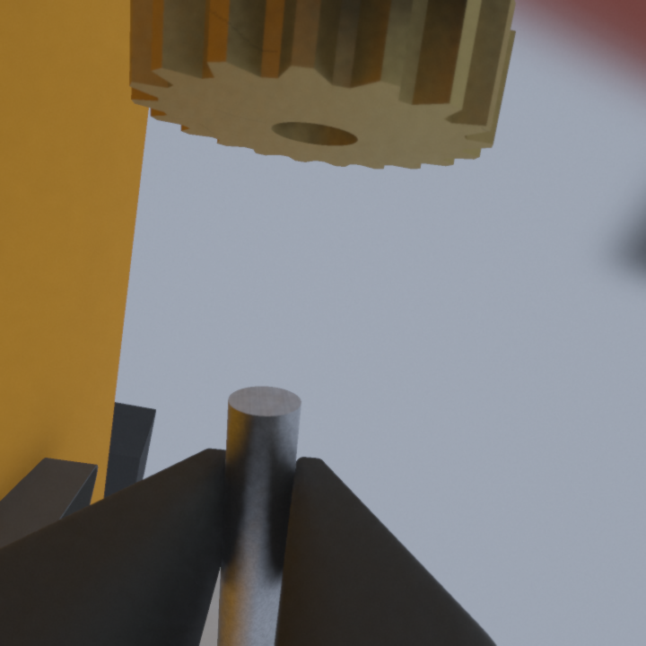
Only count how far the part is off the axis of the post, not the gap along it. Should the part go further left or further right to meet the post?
left
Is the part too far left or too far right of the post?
right
